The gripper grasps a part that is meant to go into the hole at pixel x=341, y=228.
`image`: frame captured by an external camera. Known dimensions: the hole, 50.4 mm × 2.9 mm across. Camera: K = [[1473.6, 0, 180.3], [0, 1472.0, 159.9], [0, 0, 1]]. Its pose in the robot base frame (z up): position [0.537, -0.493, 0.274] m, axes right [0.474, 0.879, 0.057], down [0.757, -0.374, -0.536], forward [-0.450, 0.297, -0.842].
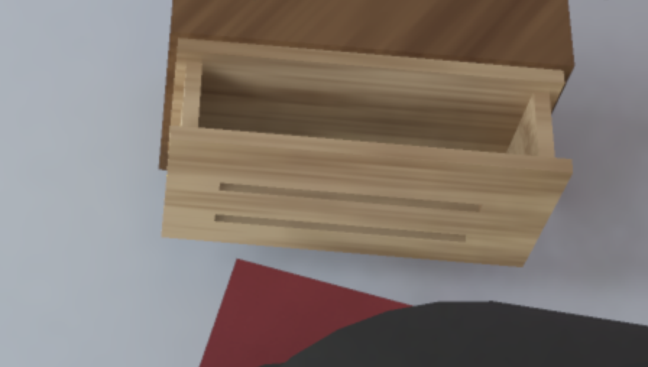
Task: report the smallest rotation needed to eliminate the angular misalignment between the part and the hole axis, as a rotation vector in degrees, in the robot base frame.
[8, 13, 13]

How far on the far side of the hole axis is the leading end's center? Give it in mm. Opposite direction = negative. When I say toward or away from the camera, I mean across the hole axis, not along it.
-3.1

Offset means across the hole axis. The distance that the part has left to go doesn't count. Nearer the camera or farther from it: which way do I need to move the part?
Farther from it.

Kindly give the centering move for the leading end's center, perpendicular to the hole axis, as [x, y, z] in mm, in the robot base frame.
[-1.9, -3.1, -3.7]

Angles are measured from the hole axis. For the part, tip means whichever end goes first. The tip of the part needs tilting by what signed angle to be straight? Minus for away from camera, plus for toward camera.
+17°

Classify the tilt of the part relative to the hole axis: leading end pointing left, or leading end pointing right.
Right

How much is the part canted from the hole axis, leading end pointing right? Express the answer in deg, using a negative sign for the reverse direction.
10

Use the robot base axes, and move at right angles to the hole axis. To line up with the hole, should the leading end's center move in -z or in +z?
-z
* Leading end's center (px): [362, 295]
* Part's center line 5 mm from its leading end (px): [358, 314]
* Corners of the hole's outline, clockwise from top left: [215, 214], [469, 235], [466, 242], [214, 221]
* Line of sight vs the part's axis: 46°
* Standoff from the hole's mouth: 16.6 mm
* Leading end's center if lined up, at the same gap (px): [340, 303]
